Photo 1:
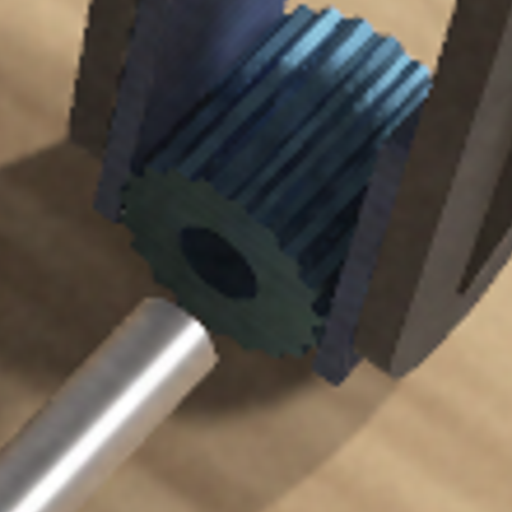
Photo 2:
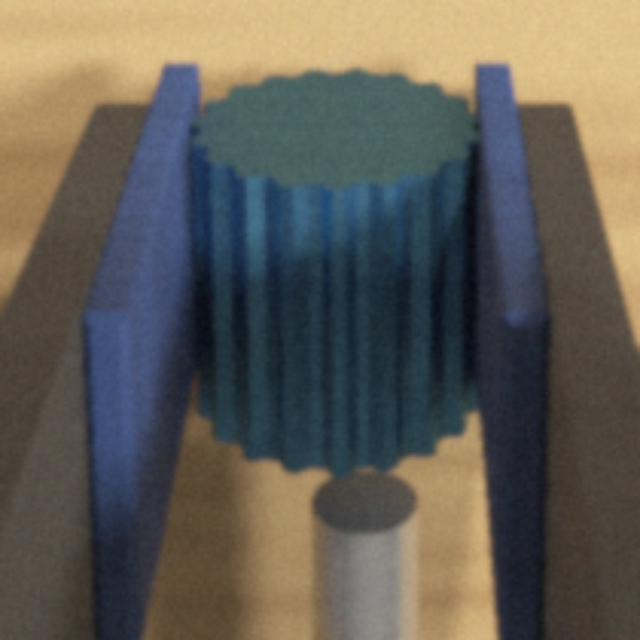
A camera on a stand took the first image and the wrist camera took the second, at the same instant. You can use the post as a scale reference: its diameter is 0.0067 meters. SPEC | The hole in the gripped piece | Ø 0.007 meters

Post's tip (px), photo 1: [177, 334]
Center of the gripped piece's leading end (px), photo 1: [218, 263]
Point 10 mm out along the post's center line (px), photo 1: [264, 241]
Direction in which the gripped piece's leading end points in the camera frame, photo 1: [-0.66, 0.65, -0.37]
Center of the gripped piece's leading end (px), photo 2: [339, 391]
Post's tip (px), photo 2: [364, 501]
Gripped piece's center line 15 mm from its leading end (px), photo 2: [337, 168]
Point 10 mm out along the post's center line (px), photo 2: [364, 356]
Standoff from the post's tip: 6.9 mm
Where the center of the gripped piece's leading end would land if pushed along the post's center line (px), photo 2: [339, 491]
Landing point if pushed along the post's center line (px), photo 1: [157, 327]
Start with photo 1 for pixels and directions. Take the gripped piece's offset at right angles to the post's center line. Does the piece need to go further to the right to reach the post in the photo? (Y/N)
Y
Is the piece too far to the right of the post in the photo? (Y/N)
N
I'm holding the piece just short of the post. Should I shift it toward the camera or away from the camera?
I should shift it toward the camera.
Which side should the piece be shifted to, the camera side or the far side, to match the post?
The camera side, 1.4 mm.
